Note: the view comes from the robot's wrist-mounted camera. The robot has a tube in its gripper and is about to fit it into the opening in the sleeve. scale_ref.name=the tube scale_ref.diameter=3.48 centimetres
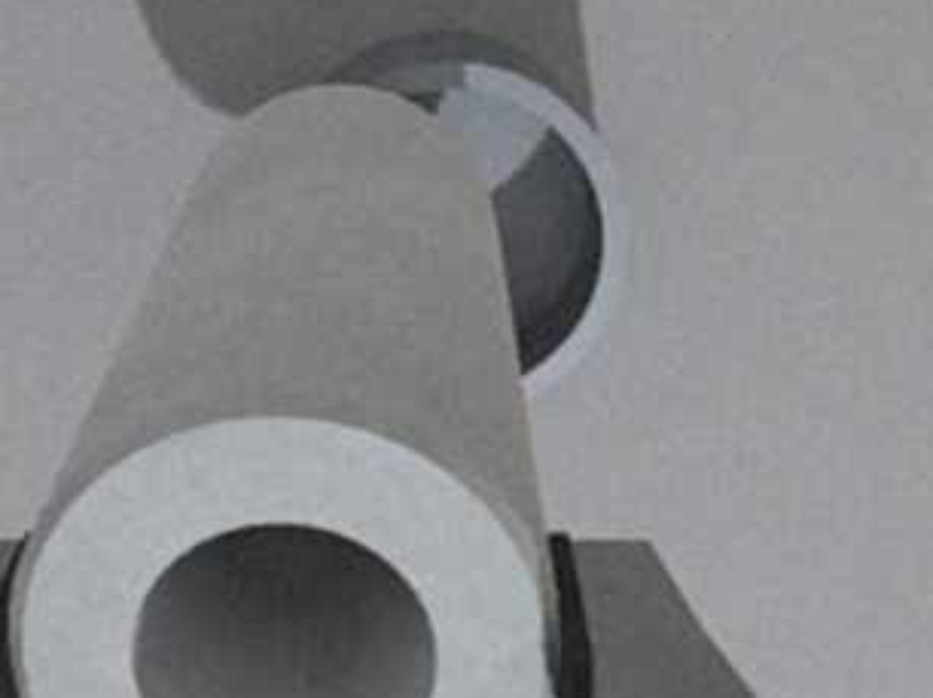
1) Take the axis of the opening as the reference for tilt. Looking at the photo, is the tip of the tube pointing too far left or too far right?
It's pointing too far right.

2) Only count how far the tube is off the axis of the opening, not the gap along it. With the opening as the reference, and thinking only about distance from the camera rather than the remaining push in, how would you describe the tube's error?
Closer to the camera than the target

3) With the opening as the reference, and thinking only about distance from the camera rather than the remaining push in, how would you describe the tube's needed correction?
Further from the camera

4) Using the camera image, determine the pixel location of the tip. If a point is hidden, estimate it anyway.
[341, 244]

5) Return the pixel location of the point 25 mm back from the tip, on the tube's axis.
[332, 313]

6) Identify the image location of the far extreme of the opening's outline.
[458, 396]

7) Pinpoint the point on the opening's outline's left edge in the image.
[293, 263]

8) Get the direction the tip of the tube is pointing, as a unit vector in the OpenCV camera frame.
[0.00, -0.47, 0.88]

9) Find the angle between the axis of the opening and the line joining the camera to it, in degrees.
16

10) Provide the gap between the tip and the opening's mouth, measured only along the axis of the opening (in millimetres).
1

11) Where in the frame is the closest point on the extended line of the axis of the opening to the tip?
[448, 251]
